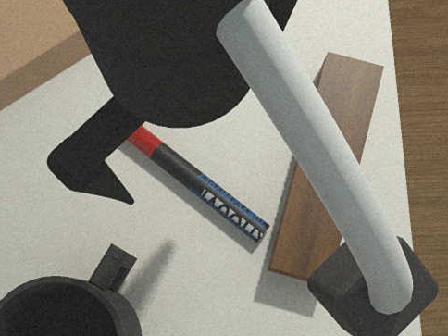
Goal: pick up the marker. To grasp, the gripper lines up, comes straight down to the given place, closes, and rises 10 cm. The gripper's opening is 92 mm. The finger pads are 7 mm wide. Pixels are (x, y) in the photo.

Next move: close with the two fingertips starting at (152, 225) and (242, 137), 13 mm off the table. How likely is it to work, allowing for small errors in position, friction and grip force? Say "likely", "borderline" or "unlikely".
borderline
